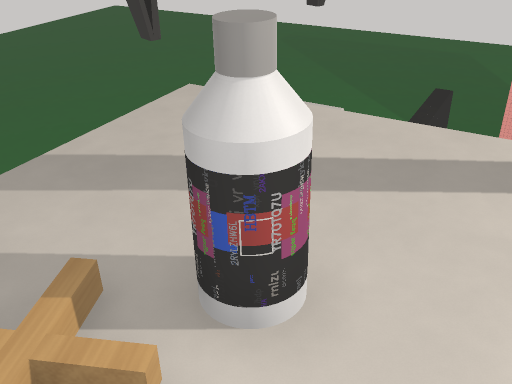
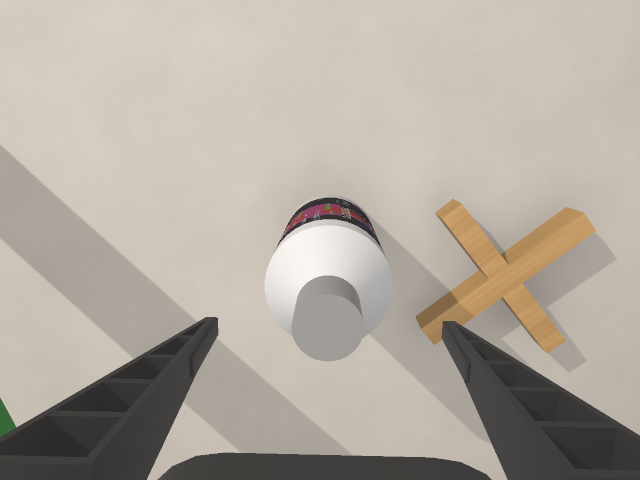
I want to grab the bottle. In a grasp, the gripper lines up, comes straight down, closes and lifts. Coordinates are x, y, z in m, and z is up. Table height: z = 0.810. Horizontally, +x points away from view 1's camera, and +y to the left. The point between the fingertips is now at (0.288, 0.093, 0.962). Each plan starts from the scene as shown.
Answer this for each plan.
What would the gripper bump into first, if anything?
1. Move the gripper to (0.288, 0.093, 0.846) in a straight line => The bottle
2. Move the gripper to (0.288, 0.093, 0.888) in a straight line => Nothing
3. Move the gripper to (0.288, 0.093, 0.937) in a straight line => Nothing
